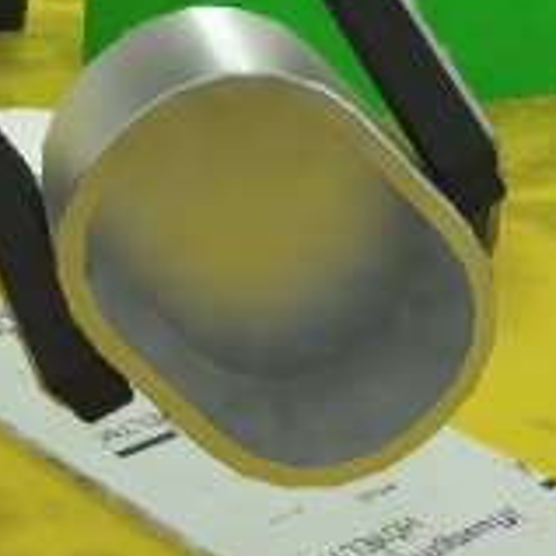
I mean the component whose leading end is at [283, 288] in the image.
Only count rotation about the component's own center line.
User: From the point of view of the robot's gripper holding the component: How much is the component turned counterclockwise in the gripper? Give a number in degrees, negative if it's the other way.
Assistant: -15.1
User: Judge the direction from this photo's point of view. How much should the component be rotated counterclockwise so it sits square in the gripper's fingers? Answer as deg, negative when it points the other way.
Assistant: -15.1
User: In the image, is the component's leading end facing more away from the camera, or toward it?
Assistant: toward
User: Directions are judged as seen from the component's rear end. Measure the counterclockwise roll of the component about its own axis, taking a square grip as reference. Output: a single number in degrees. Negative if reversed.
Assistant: -15.1
